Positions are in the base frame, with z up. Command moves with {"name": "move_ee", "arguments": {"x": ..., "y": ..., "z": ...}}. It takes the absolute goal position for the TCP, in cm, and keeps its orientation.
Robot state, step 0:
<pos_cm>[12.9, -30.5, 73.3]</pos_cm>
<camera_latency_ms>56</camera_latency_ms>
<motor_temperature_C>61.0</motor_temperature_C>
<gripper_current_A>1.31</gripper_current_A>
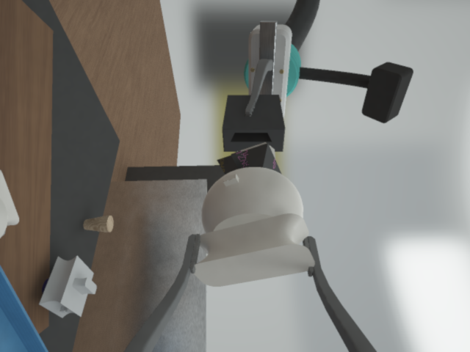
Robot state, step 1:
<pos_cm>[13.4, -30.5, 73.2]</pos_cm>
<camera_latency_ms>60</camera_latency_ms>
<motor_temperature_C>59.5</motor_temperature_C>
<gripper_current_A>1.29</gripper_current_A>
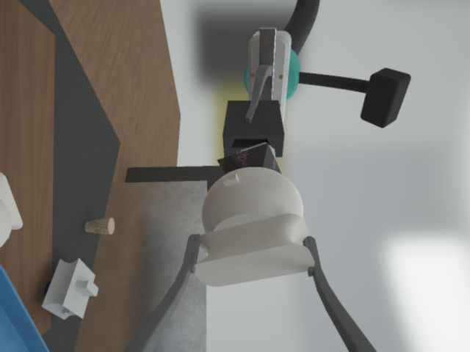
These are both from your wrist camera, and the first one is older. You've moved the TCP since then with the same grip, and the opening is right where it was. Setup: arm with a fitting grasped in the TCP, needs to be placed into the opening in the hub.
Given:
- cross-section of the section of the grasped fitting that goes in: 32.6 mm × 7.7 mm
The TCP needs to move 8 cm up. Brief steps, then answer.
Now at [13.4, -30.5, 73.2]
Move by [0.0, 0.0, 8.0]
x: 13.4 + 0.0 = 13.4
y: -30.5 + 0.0 = -30.5
z: 73.2 + 8.0 = 81.2
=> {"name": "move_ee", "arguments": {"x": 13.4, "y": -30.5, "z": 81.2}}

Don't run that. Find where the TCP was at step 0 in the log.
[12.9, -30.5, 73.3]

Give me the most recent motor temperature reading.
59.5 C
